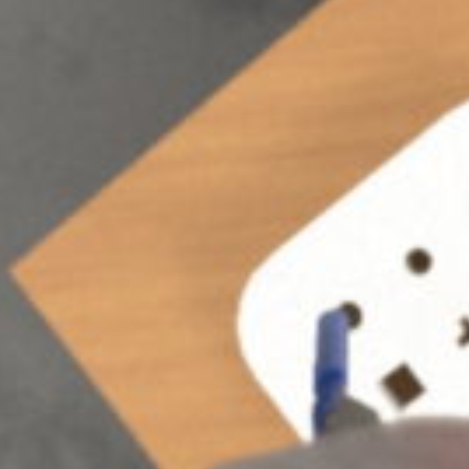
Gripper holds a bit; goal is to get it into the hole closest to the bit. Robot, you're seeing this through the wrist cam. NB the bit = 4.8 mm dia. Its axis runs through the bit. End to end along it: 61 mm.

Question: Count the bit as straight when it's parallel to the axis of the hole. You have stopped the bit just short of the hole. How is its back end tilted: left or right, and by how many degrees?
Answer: Right, 10°

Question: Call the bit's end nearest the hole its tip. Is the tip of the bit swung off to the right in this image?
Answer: No.

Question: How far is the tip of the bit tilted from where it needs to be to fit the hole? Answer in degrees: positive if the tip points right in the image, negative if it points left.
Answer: -10°

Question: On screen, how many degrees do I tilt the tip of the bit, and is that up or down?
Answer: 10°, down

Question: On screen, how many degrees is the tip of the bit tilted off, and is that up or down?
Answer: 10°, up

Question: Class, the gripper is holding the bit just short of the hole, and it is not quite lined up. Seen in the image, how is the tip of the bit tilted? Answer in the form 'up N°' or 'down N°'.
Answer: up 10°
